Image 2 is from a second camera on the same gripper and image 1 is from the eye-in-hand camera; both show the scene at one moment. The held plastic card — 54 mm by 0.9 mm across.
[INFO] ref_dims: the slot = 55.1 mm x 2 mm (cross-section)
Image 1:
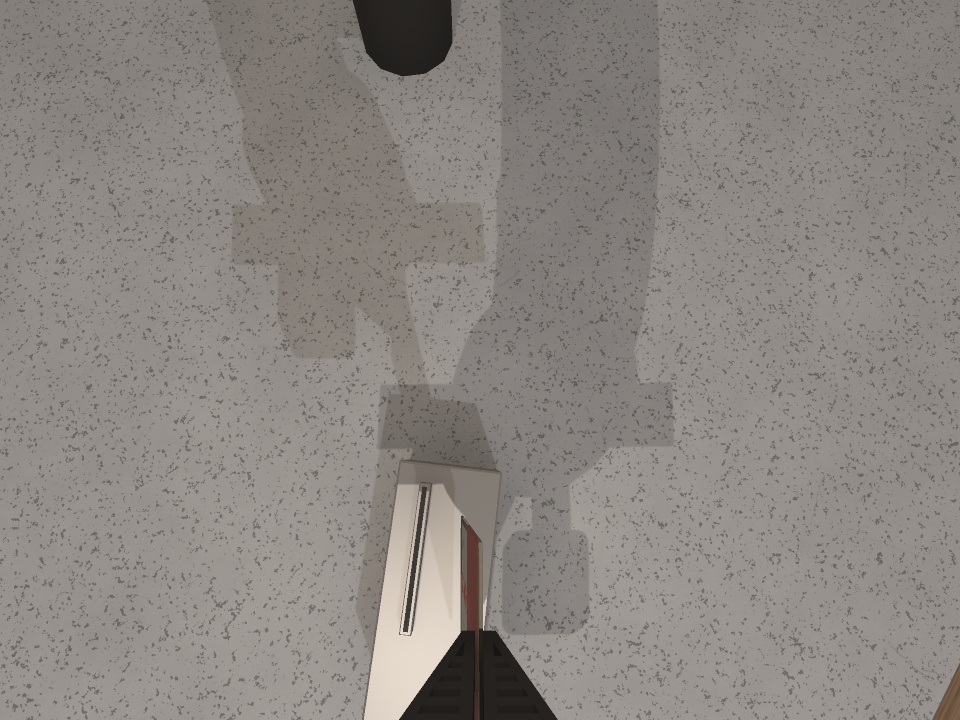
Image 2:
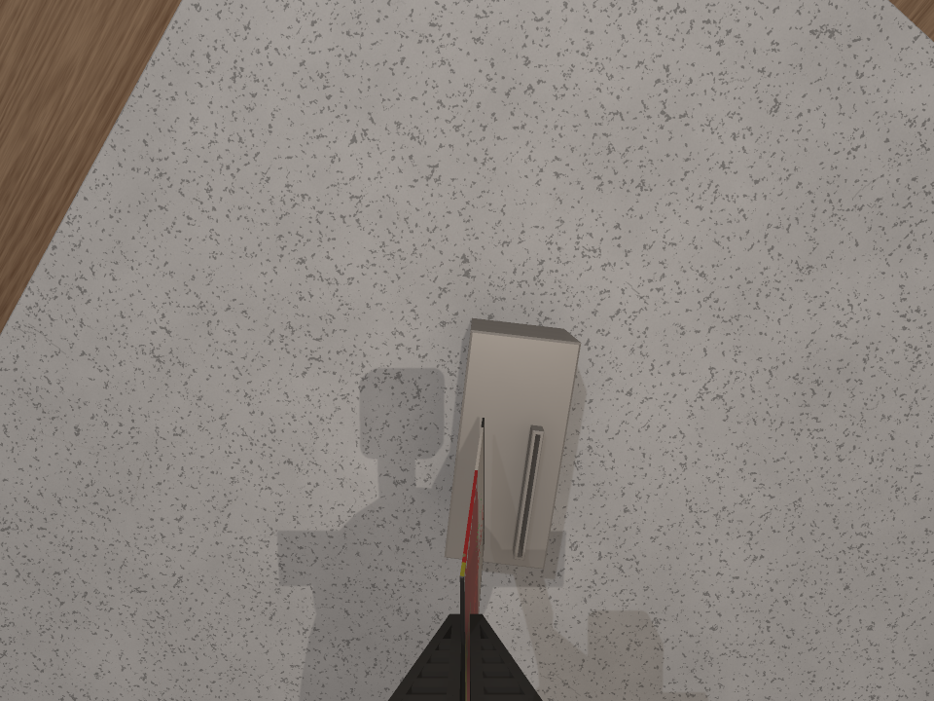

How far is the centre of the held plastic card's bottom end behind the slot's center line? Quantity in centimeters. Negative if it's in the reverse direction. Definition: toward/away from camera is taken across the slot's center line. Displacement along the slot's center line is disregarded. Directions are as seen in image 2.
-1.3
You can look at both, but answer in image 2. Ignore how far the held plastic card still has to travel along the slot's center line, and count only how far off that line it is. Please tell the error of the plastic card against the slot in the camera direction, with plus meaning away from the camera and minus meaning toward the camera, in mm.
-13 mm
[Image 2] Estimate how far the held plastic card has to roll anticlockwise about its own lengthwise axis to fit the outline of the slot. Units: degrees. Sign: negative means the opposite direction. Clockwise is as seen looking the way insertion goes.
-6.8
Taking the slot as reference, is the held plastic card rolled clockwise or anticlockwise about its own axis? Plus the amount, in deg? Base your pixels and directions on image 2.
6.8° anticlockwise
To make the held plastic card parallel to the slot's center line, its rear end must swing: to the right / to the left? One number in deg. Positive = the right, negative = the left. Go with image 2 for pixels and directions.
3.9
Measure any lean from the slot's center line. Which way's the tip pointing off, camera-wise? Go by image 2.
Toward the camera.
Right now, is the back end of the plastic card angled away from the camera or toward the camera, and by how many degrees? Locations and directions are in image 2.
Away from the camera, 2.4 degrees
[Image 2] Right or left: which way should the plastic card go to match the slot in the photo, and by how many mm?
Right, 17 mm
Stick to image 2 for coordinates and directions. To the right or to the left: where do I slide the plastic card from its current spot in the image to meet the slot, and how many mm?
To the right, 17 mm
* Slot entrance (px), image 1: (415, 557)
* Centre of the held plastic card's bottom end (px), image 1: (461, 589)
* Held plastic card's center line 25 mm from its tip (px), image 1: (465, 606)
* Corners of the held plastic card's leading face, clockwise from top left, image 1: (460, 519), (463, 519), (462, 664), (460, 664)
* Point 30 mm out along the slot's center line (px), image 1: (405, 575)
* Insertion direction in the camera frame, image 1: [-0.02, 0.19, 0.98]
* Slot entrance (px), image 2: (528, 497)
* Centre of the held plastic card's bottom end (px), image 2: (483, 481)
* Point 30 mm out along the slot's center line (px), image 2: (537, 540)
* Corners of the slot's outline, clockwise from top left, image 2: (535, 435), (540, 435), (522, 556), (517, 556)
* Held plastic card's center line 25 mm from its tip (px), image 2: (479, 518)
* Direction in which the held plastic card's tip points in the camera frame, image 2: [0.08, -0.24, 0.97]
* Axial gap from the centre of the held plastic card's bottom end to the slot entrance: 0.7 cm
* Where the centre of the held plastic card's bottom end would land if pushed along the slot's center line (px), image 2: (483, 473)
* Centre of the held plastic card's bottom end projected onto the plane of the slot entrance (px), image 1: (461, 584)
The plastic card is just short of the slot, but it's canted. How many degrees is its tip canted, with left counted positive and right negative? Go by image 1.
+3.6°
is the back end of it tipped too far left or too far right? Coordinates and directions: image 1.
right
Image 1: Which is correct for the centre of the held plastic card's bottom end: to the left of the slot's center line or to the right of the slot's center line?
Right
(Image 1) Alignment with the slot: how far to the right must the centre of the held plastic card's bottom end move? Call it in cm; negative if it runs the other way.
-1.9
